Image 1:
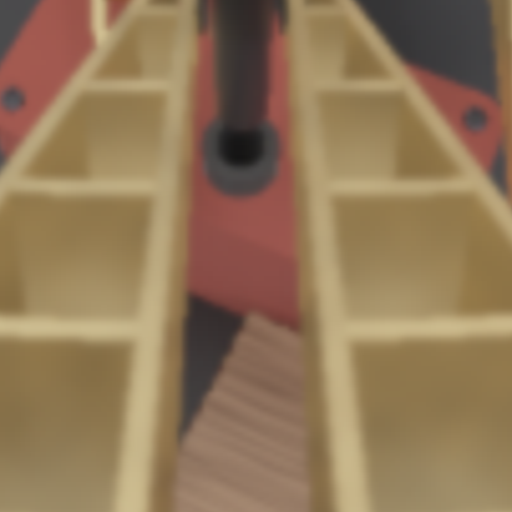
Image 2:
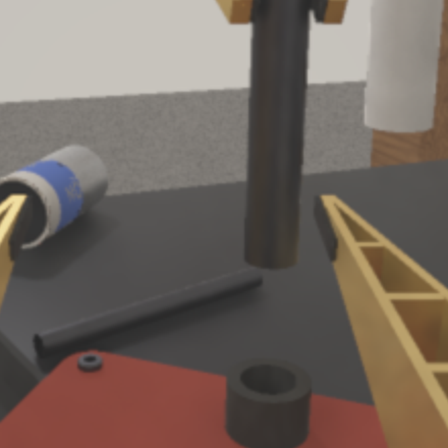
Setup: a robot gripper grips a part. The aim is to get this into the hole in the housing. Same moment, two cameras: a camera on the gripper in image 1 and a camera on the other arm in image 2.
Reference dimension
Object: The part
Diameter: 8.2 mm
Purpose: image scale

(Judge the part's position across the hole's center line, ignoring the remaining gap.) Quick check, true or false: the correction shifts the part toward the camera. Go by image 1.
False
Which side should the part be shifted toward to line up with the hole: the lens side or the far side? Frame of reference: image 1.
the far side
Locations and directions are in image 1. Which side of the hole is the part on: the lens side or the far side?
the lens side
